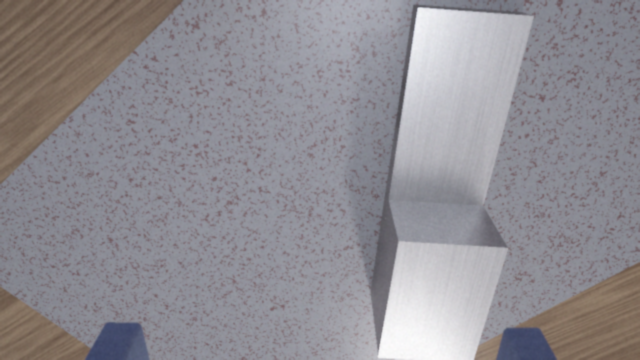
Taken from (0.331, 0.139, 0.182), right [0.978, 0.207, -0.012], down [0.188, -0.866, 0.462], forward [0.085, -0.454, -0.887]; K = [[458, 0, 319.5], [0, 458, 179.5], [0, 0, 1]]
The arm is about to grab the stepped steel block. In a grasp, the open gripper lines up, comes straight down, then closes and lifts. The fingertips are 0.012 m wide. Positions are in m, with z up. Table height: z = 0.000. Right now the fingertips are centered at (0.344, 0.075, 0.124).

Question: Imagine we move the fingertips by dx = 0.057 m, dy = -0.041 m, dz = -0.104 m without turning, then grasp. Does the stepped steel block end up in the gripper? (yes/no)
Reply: yes
